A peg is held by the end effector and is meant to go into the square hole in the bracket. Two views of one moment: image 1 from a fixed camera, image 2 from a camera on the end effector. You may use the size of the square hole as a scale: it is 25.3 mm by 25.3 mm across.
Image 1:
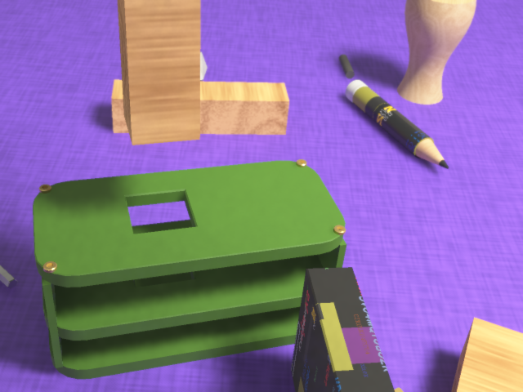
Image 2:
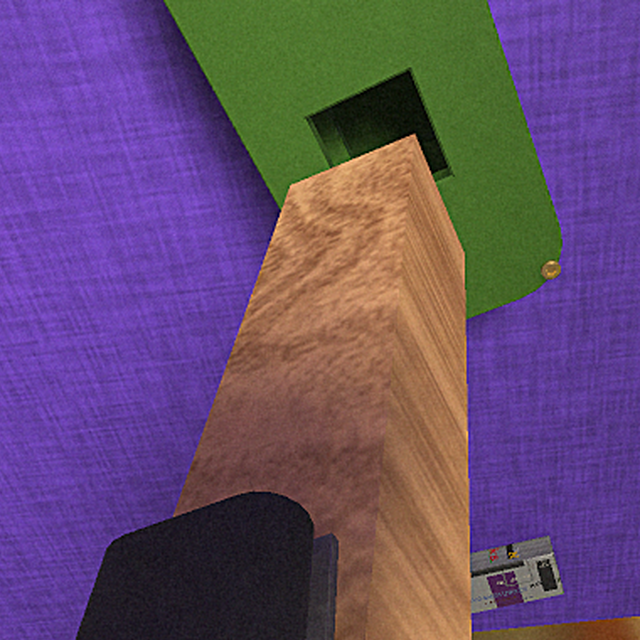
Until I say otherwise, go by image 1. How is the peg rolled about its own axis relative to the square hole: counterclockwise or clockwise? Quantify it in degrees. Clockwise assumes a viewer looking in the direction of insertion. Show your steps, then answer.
Across its tip, its midline runs from [127, 130] to [193, 124]
Matched to the square hole, that would run from [127, 130] to [193, 124]
So it's rolled about 0°
Final answer: 0°
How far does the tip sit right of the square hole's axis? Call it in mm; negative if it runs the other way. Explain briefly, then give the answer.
Tip at [161, 127], square hole at [160, 210]
Gap along the axis ≈ 40.3 mm
Pushed straight in, it lands at [162, 210]
Its miss has a component of 2.1 px right
Scale that way ≈ 2.43 px/mm
Offset = 2.1 / 2.43 = 0.9 mm
Final answer: +0.9
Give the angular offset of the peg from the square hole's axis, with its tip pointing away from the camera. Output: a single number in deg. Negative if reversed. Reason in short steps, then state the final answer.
Tip at [161, 127]
30 mm back along its center line: [158, 52]
If it were straight, that would be at [160, 55]
The difference has a component of 2.9 px away from the camera
At about 1.22 px/mm, that's 2.9 / 1.22 = 2.4 mm
Its tail end leans asin(2.4 / 30) = 5° that way, so its tip points towards the camera
Final answer: -5
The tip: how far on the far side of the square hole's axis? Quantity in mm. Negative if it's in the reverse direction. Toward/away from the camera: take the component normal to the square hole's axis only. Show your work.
Image 1: tip at [161, 127], square hole at [160, 210]
Image 2: tip at [379, 220], square hole at [380, 148]
Let g be the gap along the axis, d the offset away from image 1's camera, and s the offset to the right in image 1
s ≈ 0.9 mm
In image 1 it looks 31.8 mm out along the axis: 0.79 g + 0.62 d = 31.8
In image 2 it looks -0.3 mm across the axis (right is positive): -0.97 d - 0.26 s = -0.3
Solving: g = 40.2 mm, d = 0.1 mm
Final answer: +0.1
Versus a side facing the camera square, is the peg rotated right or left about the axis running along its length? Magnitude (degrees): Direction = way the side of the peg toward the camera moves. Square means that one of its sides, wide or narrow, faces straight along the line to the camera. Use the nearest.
Right, 8°
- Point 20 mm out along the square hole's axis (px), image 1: [159, 171]
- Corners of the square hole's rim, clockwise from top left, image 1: [125, 195], [184, 189], [196, 225], [133, 233]
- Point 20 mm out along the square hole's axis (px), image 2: [380, 182]
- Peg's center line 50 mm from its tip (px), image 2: [355, 378]
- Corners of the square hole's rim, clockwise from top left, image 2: [305, 119], [409, 70], [451, 176], [354, 218]
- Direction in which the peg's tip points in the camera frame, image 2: [0.05, -0.67, 0.74]
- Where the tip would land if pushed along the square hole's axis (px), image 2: [378, 144]
